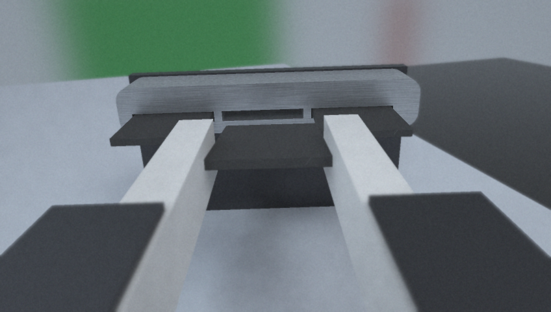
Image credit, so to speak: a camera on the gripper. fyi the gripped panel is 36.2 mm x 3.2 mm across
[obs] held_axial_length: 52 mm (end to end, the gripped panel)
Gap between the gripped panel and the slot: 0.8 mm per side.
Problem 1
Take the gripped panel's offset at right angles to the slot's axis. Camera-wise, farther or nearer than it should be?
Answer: Nearer
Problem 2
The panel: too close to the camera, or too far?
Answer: Too close
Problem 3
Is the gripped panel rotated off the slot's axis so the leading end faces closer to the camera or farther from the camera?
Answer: farther
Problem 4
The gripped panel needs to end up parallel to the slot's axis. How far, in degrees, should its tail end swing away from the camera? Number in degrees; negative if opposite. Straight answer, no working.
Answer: 8
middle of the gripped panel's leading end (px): [271, 128]
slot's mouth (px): [262, 114]
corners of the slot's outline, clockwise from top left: [221, 111], [303, 108], [303, 118], [222, 121]
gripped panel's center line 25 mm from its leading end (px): [270, 142]
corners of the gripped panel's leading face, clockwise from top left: [226, 125], [316, 122], [316, 130], [226, 133]
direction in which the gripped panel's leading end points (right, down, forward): [0.01, -0.26, 0.97]
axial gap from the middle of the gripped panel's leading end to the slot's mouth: 25 mm
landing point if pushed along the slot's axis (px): [271, 110]
